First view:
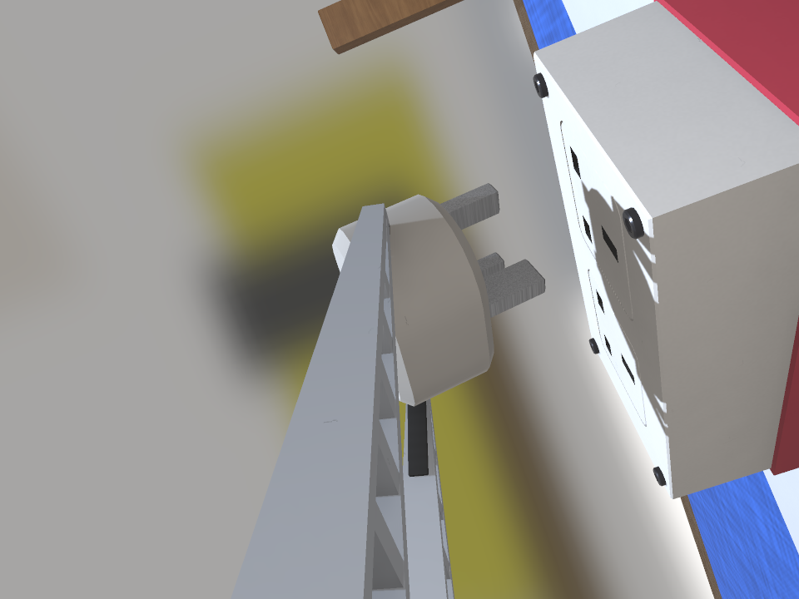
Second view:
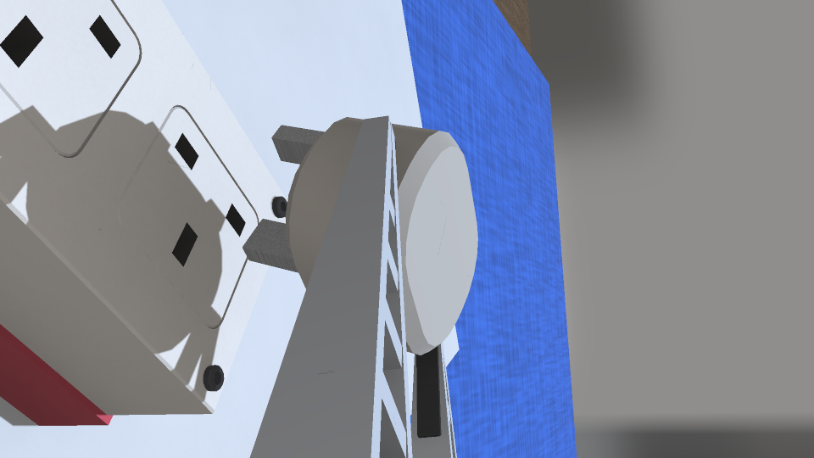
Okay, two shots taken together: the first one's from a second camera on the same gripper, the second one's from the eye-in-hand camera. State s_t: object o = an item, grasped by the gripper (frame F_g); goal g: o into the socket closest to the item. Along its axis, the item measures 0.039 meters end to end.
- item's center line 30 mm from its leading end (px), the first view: x=403, y=308
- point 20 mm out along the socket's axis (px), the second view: x=277, y=208
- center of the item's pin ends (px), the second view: x=272, y=212
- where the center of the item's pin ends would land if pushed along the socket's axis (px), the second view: x=196, y=221
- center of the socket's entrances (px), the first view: x=596, y=222
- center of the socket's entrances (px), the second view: x=197, y=218
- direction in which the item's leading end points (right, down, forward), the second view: [-0.90, -0.19, 0.39]
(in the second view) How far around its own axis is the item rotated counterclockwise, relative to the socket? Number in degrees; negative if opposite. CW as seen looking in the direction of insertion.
-1
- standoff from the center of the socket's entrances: 19.1 mm
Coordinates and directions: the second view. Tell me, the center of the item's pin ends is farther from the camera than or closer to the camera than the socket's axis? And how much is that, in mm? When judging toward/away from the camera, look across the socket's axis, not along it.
closer, 0.8 mm
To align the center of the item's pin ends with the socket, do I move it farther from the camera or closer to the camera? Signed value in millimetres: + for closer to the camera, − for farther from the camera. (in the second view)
-0.8
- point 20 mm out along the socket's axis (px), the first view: x=514, y=253
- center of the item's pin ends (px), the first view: x=519, y=255
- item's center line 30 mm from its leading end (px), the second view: x=402, y=240
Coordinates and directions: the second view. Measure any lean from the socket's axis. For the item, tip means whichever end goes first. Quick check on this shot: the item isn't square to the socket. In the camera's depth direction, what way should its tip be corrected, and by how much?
Toward the camera, 4°
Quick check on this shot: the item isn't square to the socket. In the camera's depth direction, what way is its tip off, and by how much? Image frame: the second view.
Away from the camera, 4°
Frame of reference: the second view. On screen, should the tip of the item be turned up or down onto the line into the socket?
down
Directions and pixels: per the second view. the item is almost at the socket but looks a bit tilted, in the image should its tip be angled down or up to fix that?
its tip should be angled down.
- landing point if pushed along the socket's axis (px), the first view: x=598, y=225
